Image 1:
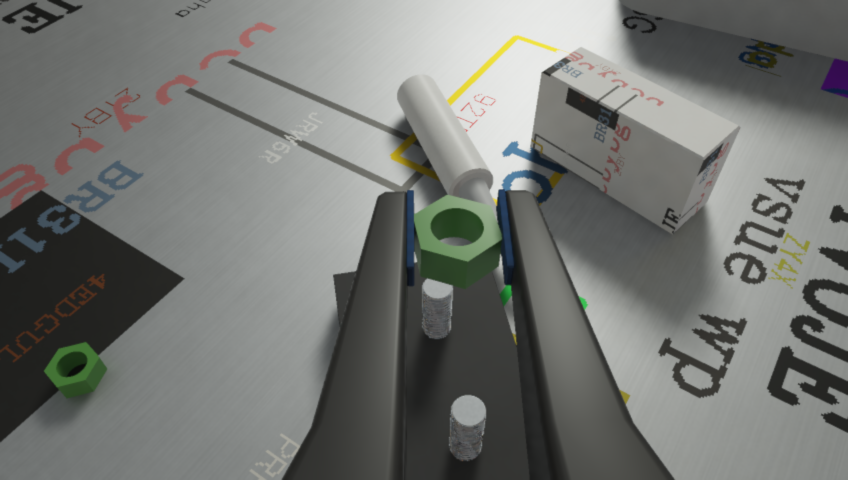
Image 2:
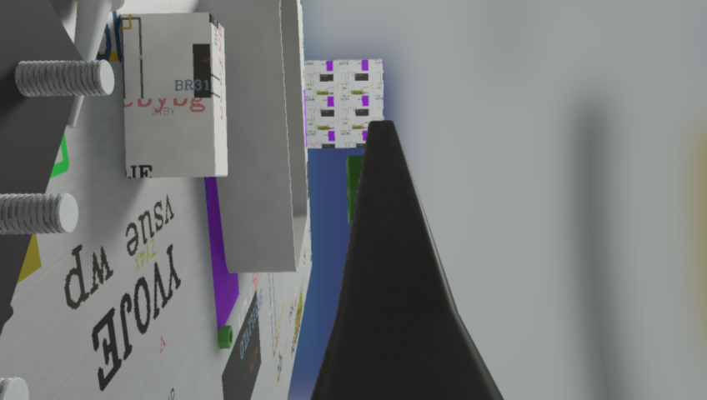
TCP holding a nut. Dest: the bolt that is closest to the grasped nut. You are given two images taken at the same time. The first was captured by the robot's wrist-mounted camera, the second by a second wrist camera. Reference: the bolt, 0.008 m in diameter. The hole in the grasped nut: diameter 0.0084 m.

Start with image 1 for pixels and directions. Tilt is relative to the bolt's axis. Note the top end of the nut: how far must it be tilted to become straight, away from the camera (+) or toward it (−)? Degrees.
-2.4°

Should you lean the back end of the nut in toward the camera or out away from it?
toward

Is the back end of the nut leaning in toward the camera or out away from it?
away

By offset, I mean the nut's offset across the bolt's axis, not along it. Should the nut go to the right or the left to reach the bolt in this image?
The right

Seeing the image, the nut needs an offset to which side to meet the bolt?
The right
